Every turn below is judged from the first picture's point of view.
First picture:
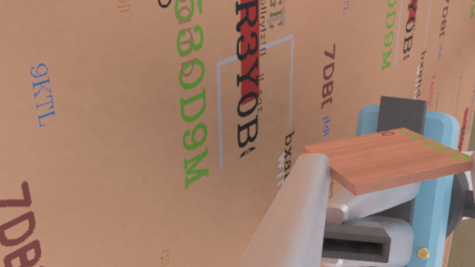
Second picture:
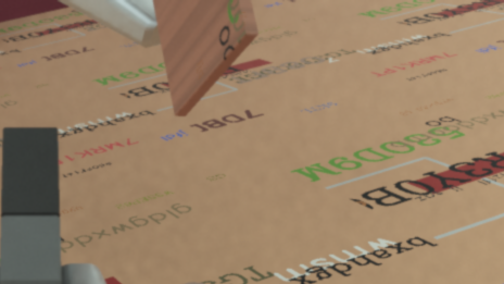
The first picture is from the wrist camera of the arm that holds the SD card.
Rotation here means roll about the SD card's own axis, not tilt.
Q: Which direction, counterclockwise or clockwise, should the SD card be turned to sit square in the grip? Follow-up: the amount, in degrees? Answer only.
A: 3.6° clockwise
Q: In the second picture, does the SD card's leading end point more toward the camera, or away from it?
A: toward
